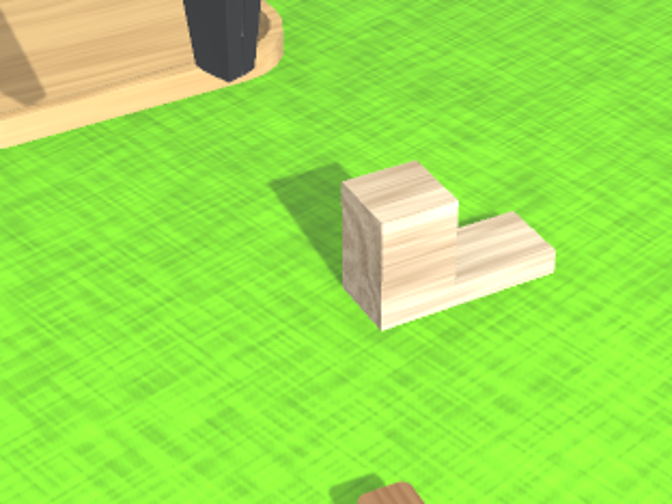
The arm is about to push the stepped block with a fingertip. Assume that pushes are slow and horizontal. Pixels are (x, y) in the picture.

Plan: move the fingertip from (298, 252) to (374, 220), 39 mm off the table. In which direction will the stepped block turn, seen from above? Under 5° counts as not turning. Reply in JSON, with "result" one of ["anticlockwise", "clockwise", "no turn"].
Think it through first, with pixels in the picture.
In the picture, it goes mostly right.
The center of mass is at (420, 248). Projected to the push's height, it's at (421, 203).
The push's line passes through the center of mass.
Pushing right, through the center of mass, slides it with almost no turn.
Answer: {"result": "no turn"}
